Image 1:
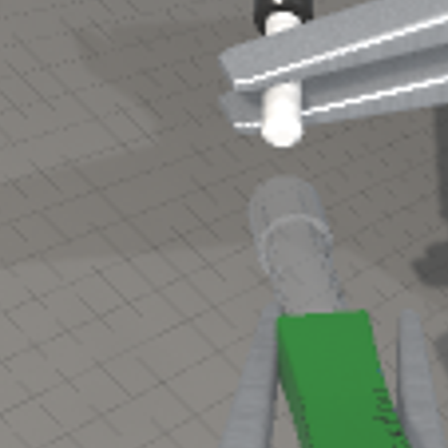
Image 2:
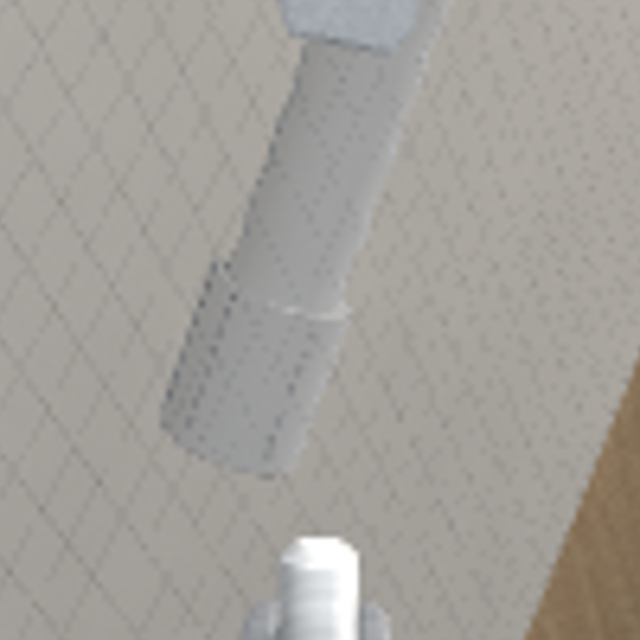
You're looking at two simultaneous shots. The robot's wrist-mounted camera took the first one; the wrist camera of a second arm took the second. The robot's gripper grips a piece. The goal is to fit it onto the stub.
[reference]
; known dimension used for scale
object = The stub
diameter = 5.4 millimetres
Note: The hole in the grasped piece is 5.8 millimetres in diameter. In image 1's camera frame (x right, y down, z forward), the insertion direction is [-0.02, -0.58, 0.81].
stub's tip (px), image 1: (282, 138)
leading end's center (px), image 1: (284, 208)
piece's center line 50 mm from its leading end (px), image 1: (343, 418)
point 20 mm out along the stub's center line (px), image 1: (281, 244)
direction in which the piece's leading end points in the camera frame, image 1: [-0.16, -0.31, 0.94]
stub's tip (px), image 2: (319, 541)
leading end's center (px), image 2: (226, 444)
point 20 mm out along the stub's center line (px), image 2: (330, 250)
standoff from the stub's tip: 6.6 mm
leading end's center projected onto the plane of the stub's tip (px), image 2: (223, 539)
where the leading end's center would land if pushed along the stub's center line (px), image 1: (284, 175)
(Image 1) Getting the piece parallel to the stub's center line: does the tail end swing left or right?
left
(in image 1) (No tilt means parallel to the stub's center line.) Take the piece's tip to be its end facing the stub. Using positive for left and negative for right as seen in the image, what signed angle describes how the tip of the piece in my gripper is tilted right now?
7°
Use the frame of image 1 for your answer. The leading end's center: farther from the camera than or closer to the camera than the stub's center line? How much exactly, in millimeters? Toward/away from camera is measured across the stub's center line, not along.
farther, 6.5 mm
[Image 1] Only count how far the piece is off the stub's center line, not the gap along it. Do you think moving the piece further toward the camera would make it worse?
No
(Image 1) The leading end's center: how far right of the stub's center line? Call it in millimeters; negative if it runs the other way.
0.3
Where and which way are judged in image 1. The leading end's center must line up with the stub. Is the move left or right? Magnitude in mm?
left, 0.3 mm
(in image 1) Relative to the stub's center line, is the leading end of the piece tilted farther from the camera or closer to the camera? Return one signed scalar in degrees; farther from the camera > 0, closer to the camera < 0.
17
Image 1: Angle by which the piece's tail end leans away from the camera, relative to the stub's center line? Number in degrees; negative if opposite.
-17
